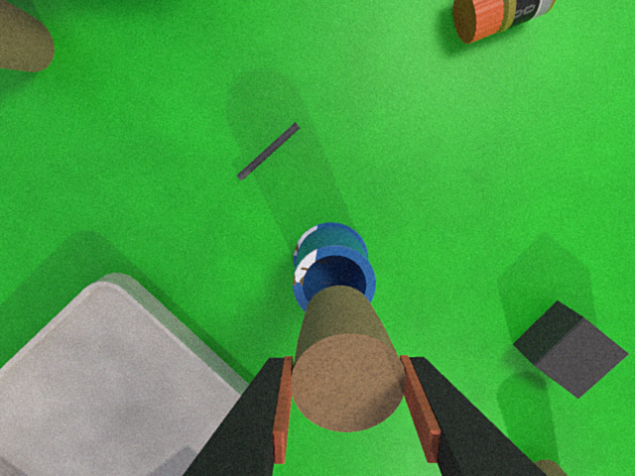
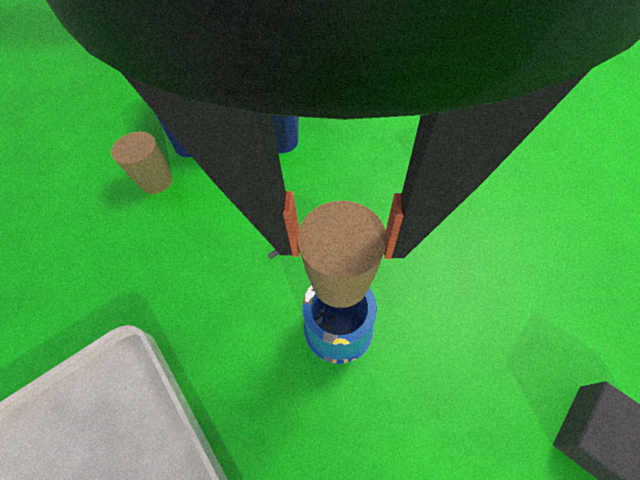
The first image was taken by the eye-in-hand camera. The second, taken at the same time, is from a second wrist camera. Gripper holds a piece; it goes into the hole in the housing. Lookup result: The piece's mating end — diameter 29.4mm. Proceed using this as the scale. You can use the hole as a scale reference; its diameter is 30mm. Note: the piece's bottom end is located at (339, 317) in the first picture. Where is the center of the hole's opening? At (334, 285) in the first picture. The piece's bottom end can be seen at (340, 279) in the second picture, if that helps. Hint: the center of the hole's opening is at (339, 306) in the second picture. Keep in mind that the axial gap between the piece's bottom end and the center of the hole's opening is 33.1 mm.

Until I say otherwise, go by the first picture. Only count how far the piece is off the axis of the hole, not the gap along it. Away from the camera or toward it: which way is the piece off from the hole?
toward
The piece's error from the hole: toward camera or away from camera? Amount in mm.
Toward camera, 1.1 mm.
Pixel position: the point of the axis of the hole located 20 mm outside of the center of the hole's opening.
(337, 304)
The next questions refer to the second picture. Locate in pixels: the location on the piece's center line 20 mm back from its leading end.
(341, 259)
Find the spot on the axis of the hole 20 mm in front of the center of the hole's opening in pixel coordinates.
(340, 292)
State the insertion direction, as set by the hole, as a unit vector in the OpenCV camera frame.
[0.04, 0.49, 0.87]
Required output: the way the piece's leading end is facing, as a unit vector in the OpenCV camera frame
[0.04, 0.49, 0.87]
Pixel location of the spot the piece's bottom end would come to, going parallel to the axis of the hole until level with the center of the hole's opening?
(339, 304)
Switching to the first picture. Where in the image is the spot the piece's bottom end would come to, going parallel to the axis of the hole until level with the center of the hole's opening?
(334, 283)
